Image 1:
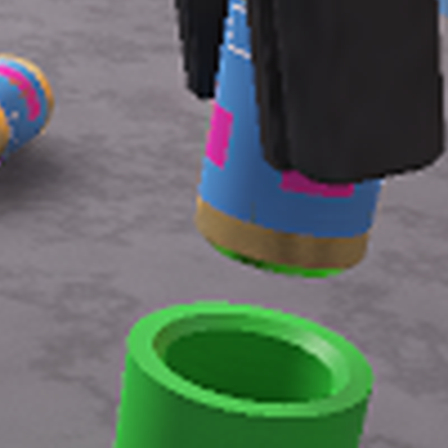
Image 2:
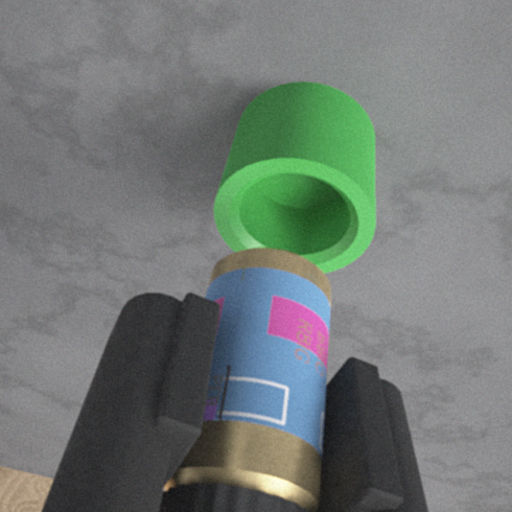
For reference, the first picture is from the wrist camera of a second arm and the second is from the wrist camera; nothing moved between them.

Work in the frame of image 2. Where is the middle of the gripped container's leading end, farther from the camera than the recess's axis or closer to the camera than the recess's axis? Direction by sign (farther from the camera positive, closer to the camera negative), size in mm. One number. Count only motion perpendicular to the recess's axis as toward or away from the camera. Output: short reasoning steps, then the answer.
Image 2: leading end at (271, 279), recess at (293, 222)
Image 1: leading end at (277, 249), recess at (251, 355)
Let g be the gap along the axis, d the offset away from image 2's camera, and s the offset to the right in image 2
s ≈ -2.7 mm
In image 2 it looks 12.4 mm out along the axis: 0.7 g + 0.71 d + 0.01 s = 12.4
In image 1 it looks 1.2 mm across the axis (right is positive): 0.71 d - 0.7 s = 1.2
Solving: g = 18.7 mm, d = -1.0 mm
Answer: -1.0
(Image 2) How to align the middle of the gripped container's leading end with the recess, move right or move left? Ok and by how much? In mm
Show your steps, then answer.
Leading end at (271, 279), recess at (293, 222)
Gap along the axis ≈ 18.7 mm
Pushed straight in, it lands at (281, 217)
Its miss has a component of 11.7 px left
Scale that way ≈ 4.29 px/mm
Offset = 11.7 / 4.29 = 2.7 mm
Answer: Right, 2.7 mm
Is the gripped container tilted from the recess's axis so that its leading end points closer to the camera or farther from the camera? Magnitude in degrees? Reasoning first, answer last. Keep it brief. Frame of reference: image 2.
If it were straight, the gripped container would be seen about 51° from end-on
It's seen about 54° from end-on
Its back end leans 54 - 51 = 3° farther from the camera, so its leading end points closer to the camera
Answer: Closer, 3°
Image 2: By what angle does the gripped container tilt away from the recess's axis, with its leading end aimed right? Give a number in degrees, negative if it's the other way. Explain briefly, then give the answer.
Leading end at (271, 279)
30 mm back along its center line: (250, 418)
If it were straight, that would be at (248, 414)
The difference has a component of 2.9 px right
At about 5.82 px/mm, that's 2.9 / 5.82 = 0.5 mm
Its back end leans asin(0.5 / 30) = 1° that way, so its leading end points left
Answer: -1
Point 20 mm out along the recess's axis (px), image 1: (271, 233)
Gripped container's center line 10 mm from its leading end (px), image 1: (290, 184)
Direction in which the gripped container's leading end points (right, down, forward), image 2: [0.13, -0.74, 0.66]
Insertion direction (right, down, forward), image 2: [0.14, -0.70, 0.70]
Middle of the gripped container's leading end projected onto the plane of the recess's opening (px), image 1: (258, 364)
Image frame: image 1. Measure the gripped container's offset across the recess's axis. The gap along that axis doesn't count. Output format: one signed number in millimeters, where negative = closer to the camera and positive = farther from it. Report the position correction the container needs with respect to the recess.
2.7
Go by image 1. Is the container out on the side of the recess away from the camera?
No
